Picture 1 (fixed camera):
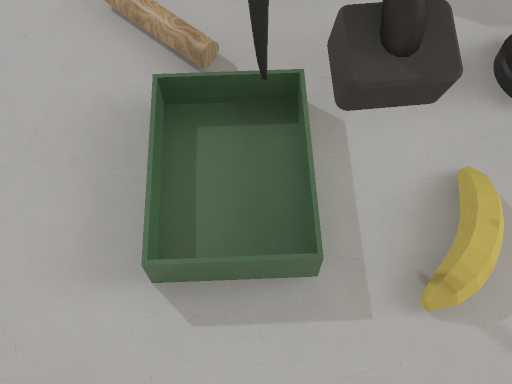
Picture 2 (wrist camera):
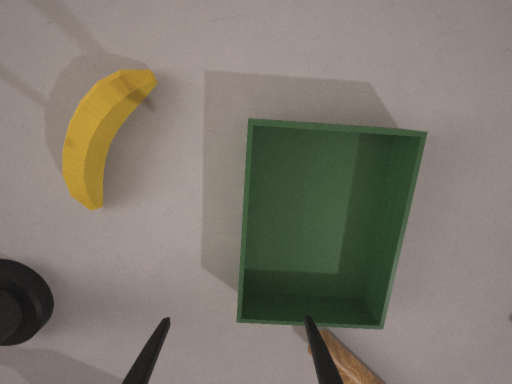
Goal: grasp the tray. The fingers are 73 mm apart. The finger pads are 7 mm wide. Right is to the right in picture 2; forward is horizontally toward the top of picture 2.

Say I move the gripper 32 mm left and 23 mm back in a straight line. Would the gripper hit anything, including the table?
No.
